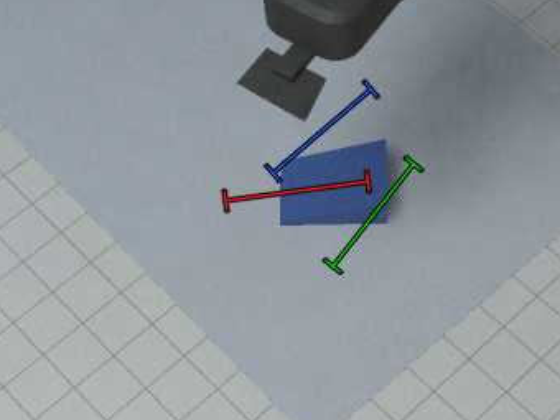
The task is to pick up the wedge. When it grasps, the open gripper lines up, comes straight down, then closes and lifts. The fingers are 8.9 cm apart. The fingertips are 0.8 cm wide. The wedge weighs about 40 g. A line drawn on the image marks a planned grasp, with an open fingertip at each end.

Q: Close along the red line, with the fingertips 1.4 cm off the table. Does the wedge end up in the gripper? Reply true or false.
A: false
